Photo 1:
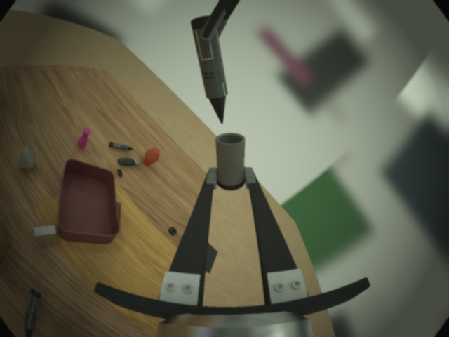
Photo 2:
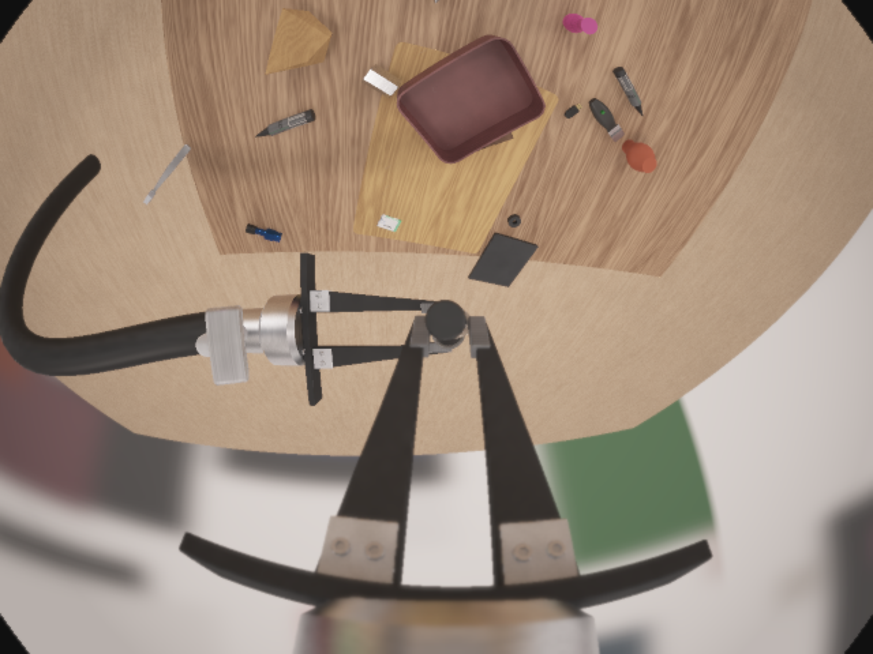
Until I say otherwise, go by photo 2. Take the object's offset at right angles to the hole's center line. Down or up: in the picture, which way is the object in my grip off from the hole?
up
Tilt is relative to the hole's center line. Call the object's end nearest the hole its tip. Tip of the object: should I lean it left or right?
Left.
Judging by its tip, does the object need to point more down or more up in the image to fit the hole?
up
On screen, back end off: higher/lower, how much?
Higher, 7.1°
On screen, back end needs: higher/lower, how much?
Lower, 7.1°
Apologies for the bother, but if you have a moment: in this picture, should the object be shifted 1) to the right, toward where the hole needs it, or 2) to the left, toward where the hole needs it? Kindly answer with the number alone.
2
